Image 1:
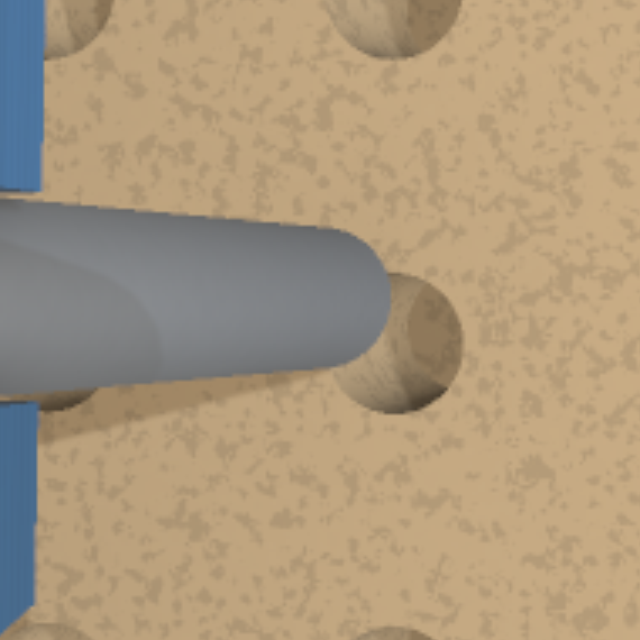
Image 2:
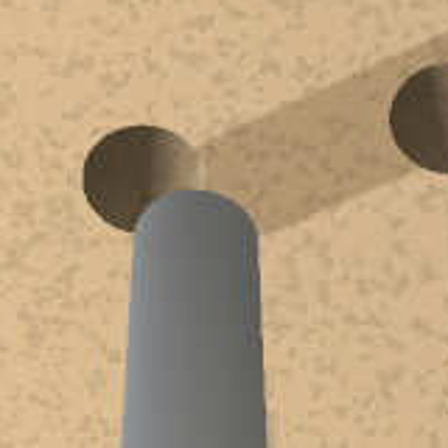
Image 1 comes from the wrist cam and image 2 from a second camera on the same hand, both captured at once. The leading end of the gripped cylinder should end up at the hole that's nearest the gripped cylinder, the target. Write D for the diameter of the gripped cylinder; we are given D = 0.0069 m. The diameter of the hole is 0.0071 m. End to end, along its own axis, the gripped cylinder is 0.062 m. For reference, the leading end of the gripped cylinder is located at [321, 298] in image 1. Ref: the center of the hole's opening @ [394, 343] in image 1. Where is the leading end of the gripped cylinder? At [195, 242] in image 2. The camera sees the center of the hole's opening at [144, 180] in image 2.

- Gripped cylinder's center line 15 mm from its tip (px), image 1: [190, 297]
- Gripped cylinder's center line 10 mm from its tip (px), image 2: [194, 366]
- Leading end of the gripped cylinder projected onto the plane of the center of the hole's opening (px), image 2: [195, 208]
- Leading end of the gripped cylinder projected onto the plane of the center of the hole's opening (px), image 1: [346, 295]
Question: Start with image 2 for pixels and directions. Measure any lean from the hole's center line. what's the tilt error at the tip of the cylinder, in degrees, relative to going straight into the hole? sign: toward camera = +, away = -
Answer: +3°
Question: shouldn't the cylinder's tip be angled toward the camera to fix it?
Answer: no
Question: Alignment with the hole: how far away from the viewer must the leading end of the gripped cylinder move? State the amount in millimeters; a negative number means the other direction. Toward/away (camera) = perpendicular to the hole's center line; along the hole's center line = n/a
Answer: -2
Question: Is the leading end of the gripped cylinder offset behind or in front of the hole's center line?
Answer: Behind
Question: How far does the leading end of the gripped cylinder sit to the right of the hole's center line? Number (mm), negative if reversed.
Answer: +3
